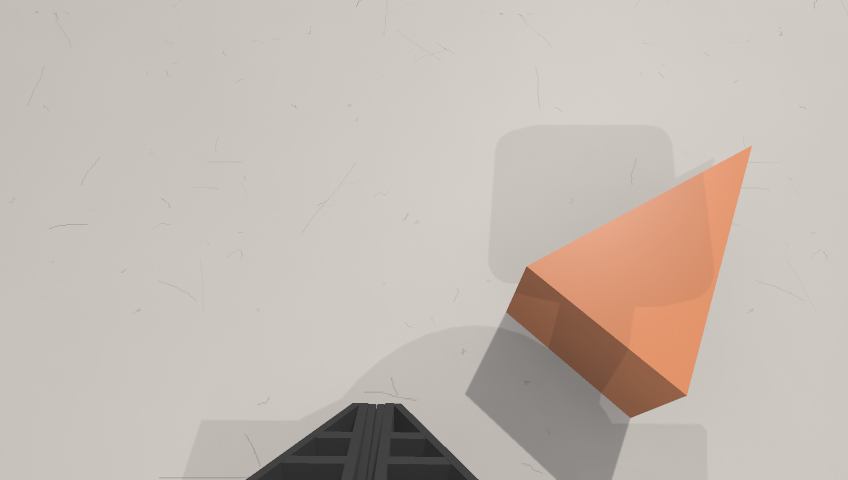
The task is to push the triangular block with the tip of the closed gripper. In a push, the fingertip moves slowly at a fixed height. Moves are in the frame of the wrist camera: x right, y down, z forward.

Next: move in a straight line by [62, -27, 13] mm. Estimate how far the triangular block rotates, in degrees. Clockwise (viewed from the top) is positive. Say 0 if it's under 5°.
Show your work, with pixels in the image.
The push goes from [377, 419] to [629, 295].
In the image, it goes mostly right.
The center of mass is at [632, 286]. Projected to the push's height, it's at [625, 293].
The push's line passes through the center of mass.
Pushing right, through the center of mass, slides it with almost no turn.
Answer: 0
